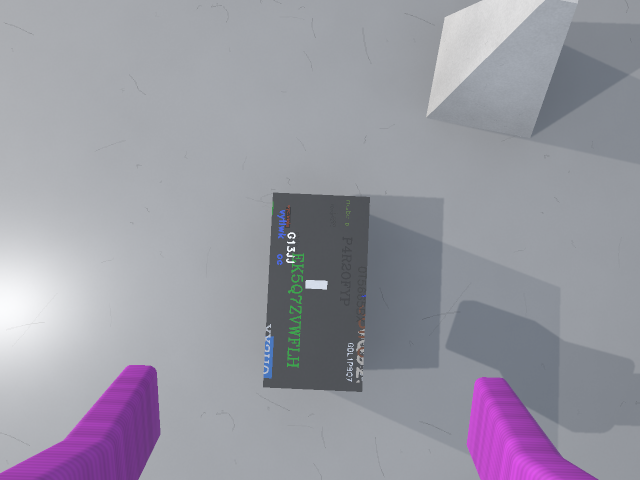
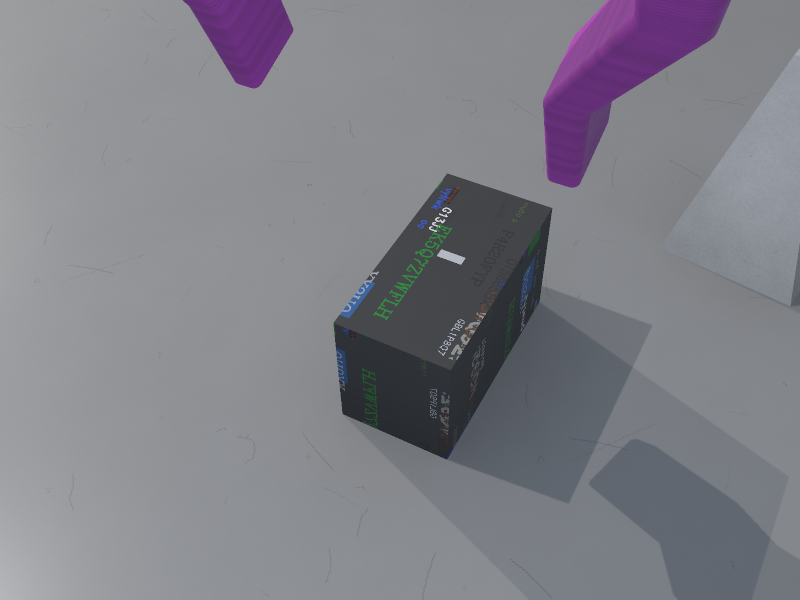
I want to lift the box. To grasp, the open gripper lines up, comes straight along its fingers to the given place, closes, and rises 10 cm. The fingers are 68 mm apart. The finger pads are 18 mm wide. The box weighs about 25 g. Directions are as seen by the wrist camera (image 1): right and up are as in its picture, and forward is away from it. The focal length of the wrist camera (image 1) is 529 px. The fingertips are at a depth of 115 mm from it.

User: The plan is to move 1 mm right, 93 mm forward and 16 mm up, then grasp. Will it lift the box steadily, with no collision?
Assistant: Yes
